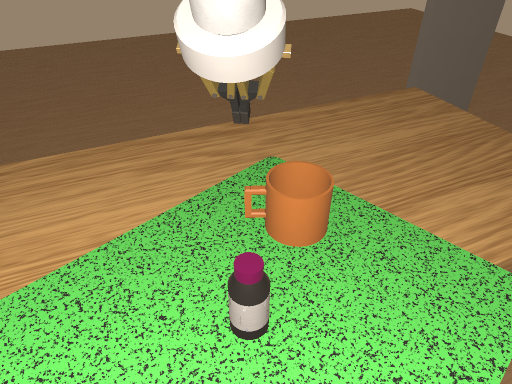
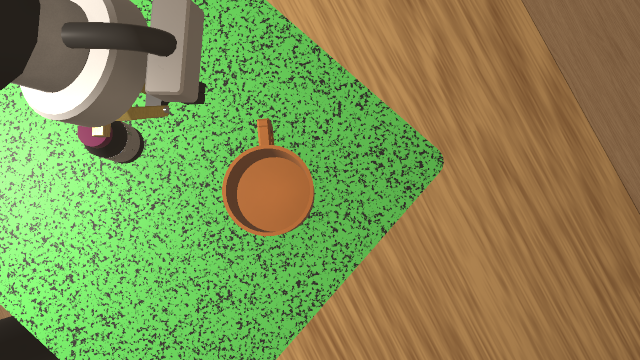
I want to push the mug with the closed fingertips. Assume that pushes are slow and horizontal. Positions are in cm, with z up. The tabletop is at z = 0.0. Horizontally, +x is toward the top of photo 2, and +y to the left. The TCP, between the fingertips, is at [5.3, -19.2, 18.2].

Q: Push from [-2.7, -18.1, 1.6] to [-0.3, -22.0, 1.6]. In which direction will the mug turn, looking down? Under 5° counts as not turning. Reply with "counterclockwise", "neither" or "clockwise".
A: clockwise
